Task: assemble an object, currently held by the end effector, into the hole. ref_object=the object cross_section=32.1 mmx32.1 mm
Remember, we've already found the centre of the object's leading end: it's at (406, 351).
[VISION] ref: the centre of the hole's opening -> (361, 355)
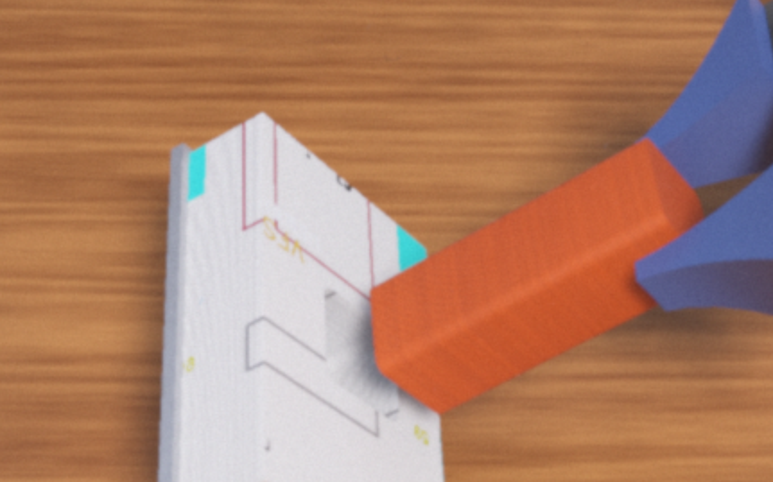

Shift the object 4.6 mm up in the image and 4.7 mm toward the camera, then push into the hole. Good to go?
Not yet. Swing the object's rear end 2 deg down in the image, pivoting on its tip. Then make that move, and guide it straight in.
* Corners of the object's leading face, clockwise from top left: (368, 282), (434, 335), (444, 419), (376, 369)
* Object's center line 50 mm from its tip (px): (548, 276)
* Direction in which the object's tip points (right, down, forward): [-0.85, 0.41, 0.33]
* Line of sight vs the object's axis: 64 deg
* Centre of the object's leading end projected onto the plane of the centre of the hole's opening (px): (375, 365)
